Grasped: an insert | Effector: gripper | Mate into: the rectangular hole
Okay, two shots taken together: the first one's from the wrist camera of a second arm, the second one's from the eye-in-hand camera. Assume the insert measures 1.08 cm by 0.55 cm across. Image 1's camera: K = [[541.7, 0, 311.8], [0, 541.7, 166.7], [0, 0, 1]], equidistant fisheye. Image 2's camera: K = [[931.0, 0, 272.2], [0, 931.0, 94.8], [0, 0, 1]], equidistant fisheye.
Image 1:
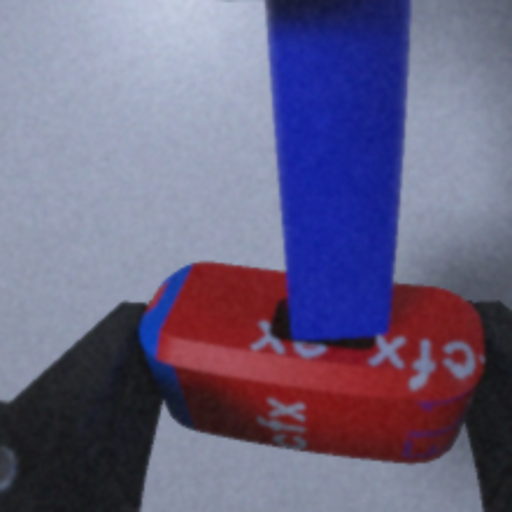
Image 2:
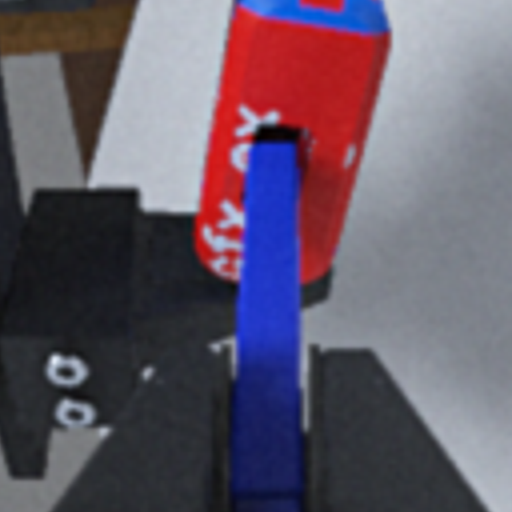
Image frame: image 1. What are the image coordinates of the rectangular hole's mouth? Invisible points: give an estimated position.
[325, 322]
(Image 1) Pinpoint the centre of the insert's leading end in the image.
[339, 322]
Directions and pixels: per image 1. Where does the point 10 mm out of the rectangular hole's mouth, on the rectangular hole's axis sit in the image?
[325, 258]
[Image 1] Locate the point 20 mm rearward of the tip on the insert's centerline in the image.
[338, 178]
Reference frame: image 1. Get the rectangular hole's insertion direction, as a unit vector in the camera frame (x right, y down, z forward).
[0.01, 0.85, 0.53]
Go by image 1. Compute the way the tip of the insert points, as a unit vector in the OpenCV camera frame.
[0.03, 0.84, 0.54]
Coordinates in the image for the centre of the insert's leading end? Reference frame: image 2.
[273, 182]
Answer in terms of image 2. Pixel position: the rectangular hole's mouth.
[276, 169]
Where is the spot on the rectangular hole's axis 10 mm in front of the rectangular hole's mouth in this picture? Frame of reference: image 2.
[276, 219]
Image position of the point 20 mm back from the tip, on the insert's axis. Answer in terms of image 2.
[272, 288]
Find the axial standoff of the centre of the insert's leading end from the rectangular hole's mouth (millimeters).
0.3
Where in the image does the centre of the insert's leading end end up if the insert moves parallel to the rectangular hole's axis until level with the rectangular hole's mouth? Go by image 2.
[273, 181]
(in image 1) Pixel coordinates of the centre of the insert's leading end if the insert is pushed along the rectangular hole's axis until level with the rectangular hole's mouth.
[339, 324]
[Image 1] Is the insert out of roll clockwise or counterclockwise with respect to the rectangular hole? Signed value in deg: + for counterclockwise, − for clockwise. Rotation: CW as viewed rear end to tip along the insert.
13
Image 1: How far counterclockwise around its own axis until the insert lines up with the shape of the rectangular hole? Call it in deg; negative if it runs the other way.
-13
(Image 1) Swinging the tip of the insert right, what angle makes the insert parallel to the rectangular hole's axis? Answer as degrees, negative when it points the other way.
-1
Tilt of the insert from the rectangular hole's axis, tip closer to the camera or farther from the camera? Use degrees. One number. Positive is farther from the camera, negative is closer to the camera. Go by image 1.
1
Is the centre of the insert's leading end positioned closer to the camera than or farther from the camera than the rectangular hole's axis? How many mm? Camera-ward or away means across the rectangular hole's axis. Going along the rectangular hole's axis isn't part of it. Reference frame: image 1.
0.2 mm closer
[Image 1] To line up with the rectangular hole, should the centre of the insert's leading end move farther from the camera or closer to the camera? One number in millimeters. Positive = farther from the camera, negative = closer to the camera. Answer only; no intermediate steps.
0.2
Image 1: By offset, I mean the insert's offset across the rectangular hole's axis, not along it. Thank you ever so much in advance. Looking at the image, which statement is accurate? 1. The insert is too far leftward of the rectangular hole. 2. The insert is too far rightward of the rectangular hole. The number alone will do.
2
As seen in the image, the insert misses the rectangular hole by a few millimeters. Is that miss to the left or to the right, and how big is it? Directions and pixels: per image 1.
To the right, 1.6 mm
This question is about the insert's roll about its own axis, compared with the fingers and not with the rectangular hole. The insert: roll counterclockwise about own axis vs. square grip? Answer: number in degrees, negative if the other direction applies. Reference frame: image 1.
2
